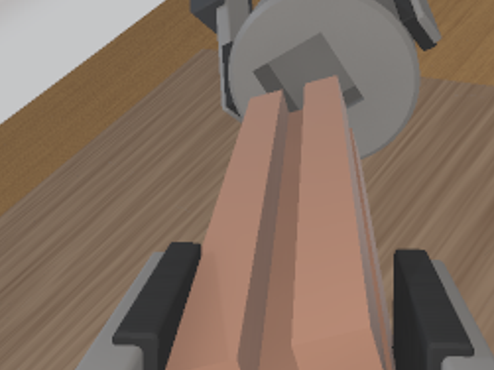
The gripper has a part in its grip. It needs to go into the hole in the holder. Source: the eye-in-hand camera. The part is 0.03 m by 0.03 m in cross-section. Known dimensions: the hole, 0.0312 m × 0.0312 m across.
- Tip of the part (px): [305, 128]
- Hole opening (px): [308, 85]
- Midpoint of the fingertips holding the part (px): [296, 307]
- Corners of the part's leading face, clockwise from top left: [250, 98], [336, 75], [360, 157], [275, 179]
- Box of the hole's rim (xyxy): [252, 31, 364, 136]
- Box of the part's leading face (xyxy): [250, 75, 360, 179]
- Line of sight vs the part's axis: 21°
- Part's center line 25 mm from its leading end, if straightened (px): [296, 166]
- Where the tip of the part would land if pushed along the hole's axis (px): [313, 94]
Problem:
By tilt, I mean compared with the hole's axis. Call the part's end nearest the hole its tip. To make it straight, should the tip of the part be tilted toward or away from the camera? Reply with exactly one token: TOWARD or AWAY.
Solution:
TOWARD
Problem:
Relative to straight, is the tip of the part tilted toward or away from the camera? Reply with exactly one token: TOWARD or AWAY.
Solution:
AWAY
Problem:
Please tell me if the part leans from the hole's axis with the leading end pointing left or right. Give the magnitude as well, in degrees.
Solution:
4° left
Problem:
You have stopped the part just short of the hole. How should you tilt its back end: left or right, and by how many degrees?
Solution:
Left, 4°
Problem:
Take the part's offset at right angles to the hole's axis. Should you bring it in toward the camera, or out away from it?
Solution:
In toward the camera
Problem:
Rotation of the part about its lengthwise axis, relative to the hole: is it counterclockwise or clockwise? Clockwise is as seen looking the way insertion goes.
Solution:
Clockwise
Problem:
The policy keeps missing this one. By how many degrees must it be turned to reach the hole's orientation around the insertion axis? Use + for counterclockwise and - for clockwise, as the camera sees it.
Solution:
17°
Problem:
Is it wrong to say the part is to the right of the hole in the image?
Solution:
No
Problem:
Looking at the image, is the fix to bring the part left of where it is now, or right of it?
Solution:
The fix is to bring it left.
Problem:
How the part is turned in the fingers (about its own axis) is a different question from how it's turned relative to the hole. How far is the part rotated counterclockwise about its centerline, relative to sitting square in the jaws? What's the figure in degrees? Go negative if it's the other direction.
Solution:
17
